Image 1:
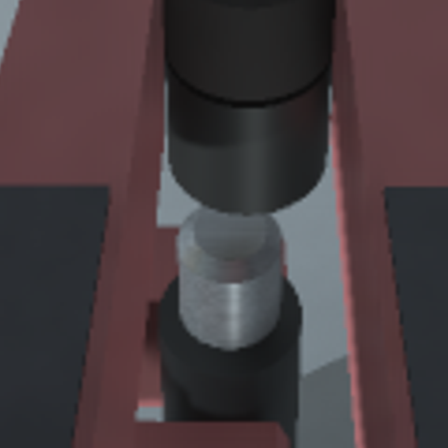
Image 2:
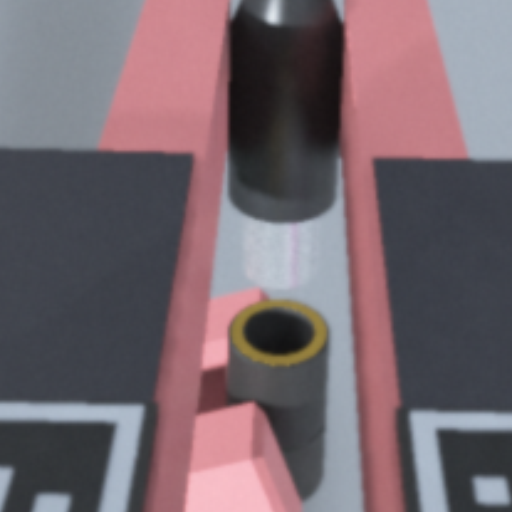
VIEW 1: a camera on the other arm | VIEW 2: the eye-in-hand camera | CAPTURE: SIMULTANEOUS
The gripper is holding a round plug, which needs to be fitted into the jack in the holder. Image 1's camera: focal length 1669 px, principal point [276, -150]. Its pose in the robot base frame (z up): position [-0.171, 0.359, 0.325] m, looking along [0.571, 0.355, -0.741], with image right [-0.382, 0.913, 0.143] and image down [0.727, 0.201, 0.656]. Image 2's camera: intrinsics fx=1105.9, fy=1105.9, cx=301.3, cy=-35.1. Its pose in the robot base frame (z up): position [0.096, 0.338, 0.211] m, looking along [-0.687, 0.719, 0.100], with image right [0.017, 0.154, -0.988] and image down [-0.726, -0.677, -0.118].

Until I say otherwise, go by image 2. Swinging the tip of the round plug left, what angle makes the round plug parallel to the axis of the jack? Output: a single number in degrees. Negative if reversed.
0.0

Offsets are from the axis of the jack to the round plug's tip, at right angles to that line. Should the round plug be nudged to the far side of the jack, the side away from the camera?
Yes
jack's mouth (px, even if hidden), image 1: [247, 154]
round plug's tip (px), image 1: [230, 230]
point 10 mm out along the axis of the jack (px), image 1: [247, 220]
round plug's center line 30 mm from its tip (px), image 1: [230, 400]
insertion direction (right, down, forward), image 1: [0.02, -0.78, -0.63]
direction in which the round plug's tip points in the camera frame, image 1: [0.02, -0.78, -0.63]
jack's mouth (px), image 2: [278, 330]
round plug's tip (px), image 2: [280, 274]
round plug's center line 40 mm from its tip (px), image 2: [287, 21]
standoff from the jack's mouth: 11.5 mm
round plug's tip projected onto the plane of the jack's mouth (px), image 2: [278, 338]
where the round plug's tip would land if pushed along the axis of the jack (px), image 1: [230, 154]
